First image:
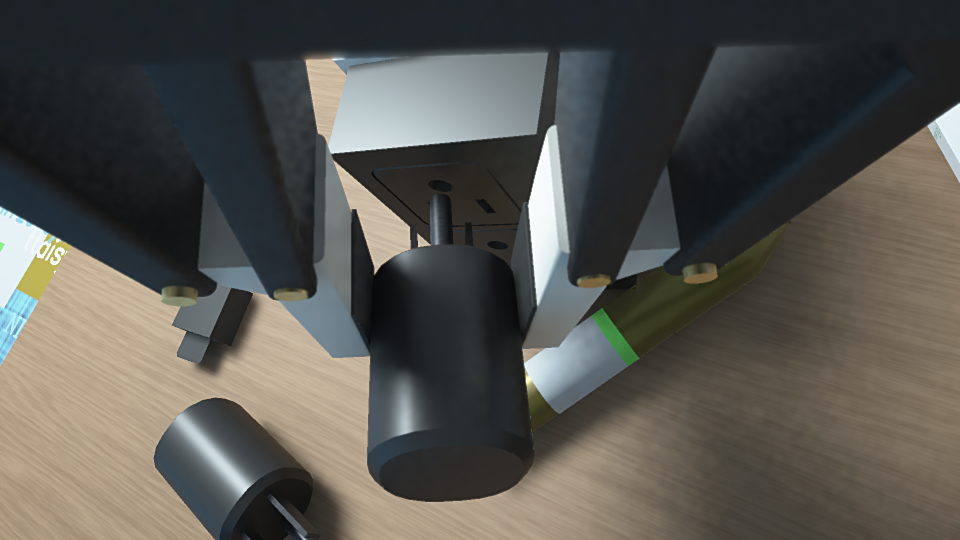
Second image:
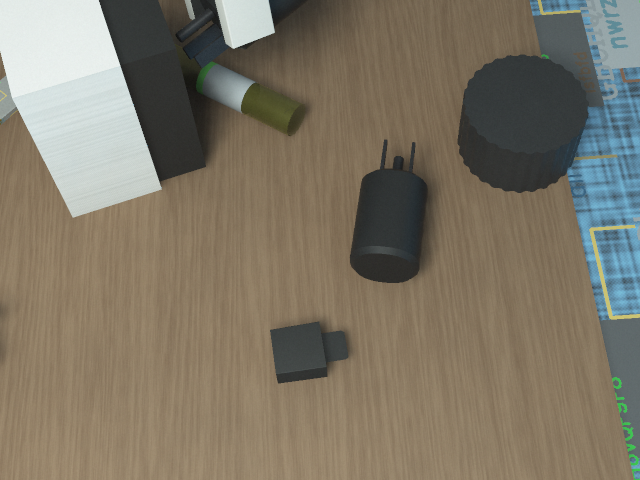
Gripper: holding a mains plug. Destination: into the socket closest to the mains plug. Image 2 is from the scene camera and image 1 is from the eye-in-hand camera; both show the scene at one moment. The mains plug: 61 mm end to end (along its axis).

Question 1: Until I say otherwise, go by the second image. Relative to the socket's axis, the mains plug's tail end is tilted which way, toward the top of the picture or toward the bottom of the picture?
Up

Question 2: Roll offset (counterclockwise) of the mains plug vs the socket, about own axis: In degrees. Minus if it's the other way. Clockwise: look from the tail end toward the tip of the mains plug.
-24.6

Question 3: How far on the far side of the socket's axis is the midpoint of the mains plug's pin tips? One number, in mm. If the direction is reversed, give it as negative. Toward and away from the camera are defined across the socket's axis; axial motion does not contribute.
-1.8

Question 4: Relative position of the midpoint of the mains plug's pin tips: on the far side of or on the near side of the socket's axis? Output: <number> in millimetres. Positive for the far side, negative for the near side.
-1.8

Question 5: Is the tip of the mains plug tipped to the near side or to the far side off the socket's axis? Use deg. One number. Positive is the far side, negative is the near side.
-4.3

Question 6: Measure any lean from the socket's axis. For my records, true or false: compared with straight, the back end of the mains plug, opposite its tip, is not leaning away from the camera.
False
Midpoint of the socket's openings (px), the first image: (452, 197)
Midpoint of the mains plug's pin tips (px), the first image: (440, 216)
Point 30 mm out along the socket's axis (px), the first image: (429, 321)
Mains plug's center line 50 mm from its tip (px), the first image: (449, 417)
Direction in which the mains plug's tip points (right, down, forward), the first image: [-0.06, -0.79, 0.61]
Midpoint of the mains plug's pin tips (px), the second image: (185, 49)
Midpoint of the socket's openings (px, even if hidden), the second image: (173, 51)
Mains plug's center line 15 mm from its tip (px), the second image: (212, 28)
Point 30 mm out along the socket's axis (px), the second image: (239, 32)
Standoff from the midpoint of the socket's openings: 5.2 mm
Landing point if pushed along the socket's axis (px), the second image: (173, 52)
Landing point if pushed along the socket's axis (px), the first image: (444, 196)
